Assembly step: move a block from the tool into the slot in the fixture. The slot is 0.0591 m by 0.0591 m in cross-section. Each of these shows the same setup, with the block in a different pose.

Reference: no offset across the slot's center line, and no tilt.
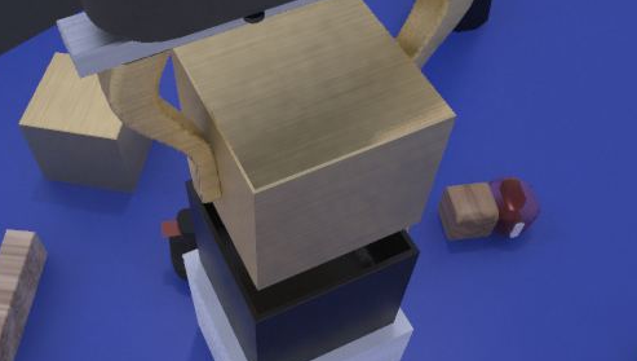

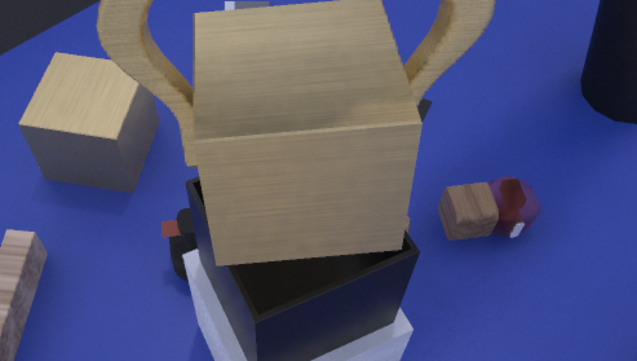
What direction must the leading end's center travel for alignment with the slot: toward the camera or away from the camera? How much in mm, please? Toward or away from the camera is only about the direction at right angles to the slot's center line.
0 mm
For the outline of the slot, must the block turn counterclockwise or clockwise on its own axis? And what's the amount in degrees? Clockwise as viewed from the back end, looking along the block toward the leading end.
21° counterclockwise
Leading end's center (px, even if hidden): [299, 191]
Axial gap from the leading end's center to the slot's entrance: 15 mm

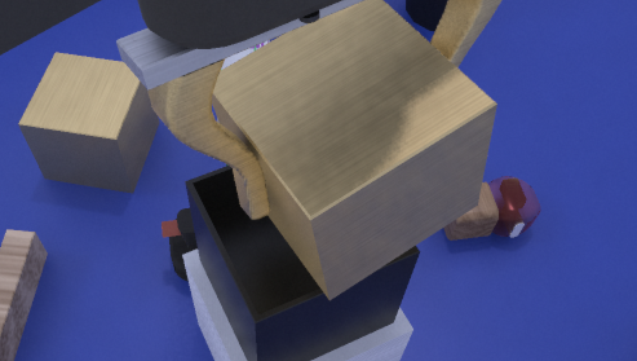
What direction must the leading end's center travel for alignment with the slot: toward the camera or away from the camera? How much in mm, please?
4 mm toward
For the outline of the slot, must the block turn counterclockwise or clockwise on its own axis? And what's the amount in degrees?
6° clockwise
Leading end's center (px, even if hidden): [353, 191]
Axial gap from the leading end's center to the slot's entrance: 13 mm

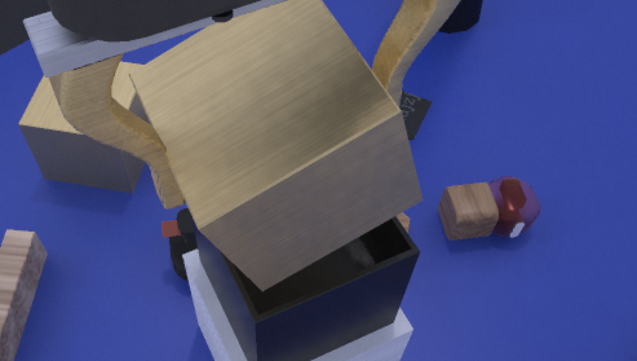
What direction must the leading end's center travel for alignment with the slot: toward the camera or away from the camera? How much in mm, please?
2 mm toward
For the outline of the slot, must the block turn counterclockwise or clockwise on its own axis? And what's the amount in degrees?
1° counterclockwise
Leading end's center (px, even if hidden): [303, 178]
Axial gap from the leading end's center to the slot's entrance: 19 mm

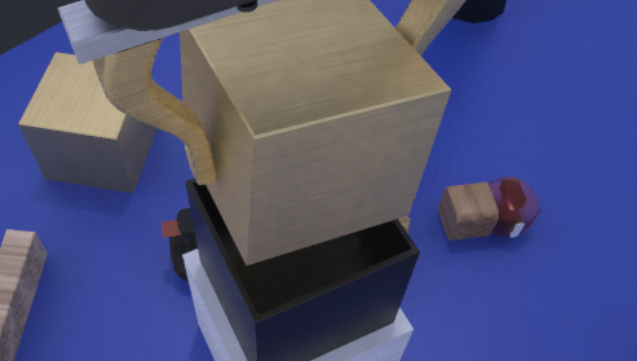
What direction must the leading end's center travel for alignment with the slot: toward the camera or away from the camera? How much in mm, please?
5 mm toward
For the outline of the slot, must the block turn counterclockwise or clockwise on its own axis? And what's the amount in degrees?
2° counterclockwise
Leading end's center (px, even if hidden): [292, 178]
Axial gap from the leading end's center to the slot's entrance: 16 mm
